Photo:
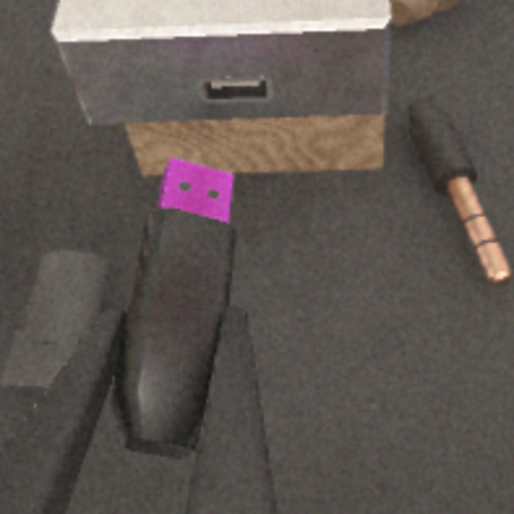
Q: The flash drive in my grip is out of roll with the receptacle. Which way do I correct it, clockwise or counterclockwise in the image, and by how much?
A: Counterclockwise, by 26°.
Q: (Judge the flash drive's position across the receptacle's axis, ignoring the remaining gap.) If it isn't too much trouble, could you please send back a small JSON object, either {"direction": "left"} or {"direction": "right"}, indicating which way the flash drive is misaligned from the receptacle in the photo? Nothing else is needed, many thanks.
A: {"direction": "left"}
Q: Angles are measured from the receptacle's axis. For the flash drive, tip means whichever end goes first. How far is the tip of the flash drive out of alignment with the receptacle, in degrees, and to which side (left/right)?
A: 2 degrees, right
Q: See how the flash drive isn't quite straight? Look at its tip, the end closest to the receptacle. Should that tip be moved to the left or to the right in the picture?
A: Left
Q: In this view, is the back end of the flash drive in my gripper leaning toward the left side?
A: Yes
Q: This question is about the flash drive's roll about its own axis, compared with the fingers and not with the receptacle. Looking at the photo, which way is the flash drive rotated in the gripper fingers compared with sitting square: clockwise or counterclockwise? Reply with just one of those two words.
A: clockwise
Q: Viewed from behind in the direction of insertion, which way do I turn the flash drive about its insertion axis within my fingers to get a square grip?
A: Anticlockwise
